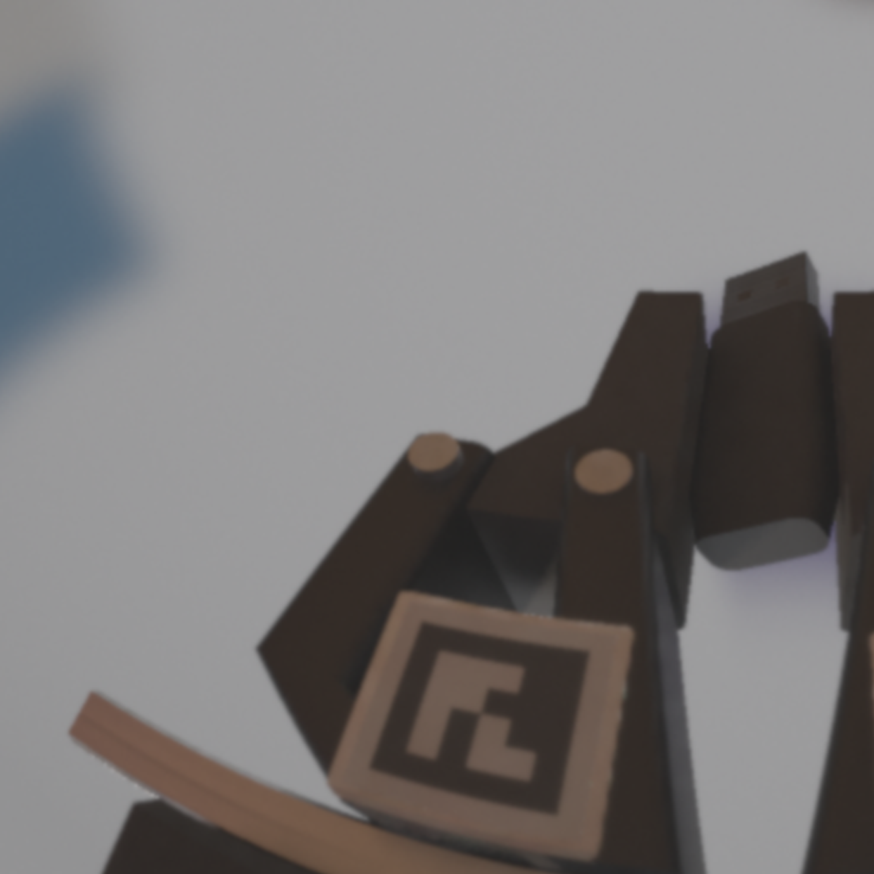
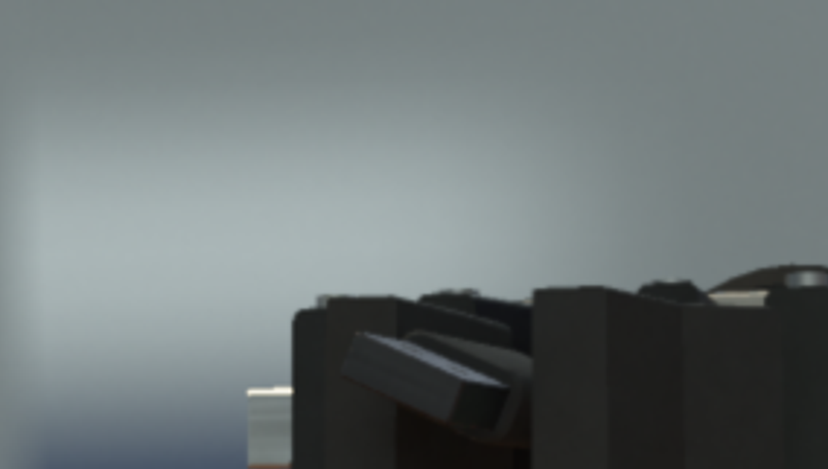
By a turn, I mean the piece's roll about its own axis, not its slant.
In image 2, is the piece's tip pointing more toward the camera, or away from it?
Toward
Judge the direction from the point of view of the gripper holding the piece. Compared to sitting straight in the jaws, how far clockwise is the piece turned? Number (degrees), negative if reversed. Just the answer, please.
-23.9
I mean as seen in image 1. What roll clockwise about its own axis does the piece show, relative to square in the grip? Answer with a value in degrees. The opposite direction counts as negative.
-23.9
